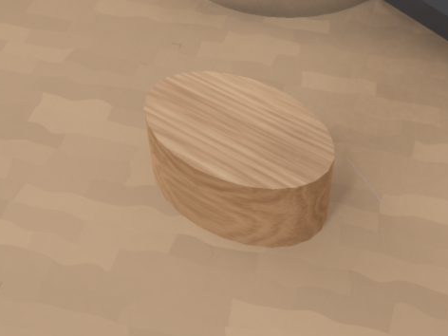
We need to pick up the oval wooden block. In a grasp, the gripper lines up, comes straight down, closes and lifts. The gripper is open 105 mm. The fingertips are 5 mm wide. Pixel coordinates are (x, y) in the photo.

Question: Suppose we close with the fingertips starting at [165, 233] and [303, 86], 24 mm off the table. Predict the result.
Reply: It's held firmly, and lifts cleanly.
